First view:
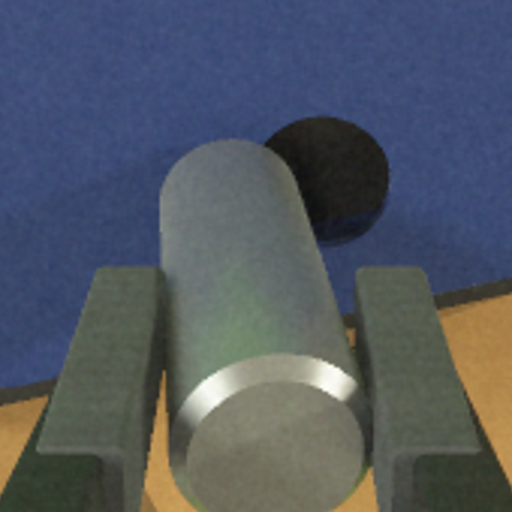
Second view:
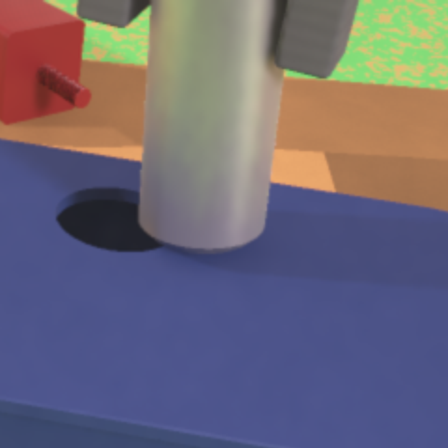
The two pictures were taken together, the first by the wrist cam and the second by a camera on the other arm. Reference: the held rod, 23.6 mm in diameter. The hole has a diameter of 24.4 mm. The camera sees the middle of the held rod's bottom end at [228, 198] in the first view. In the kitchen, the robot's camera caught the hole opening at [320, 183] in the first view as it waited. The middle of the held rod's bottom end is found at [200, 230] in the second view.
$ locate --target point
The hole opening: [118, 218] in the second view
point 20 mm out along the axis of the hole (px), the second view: [132, 120]
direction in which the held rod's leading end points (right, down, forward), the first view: [-0.11, -0.28, 0.95]
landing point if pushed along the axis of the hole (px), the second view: [199, 236]
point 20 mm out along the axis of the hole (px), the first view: [327, 234]
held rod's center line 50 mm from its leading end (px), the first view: [260, 375]
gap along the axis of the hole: 1 mm
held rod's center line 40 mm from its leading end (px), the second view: [220, 11]

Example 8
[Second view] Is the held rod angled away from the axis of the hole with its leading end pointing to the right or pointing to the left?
right

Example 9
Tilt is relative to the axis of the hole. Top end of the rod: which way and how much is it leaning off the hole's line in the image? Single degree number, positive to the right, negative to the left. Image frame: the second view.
-6°
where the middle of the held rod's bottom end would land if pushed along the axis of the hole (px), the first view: [228, 195]

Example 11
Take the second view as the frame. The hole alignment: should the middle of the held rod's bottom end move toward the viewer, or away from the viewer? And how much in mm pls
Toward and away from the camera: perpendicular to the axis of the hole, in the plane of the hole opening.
away, 2 mm

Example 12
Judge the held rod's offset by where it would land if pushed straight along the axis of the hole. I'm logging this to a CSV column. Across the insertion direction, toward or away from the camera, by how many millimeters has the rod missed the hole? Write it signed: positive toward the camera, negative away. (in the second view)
2

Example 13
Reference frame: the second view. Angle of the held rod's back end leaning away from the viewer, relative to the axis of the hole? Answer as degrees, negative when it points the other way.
4

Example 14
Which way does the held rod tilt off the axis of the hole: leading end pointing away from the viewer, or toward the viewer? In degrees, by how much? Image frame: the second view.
toward, 4°
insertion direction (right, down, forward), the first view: [0.00, -0.25, 0.97]
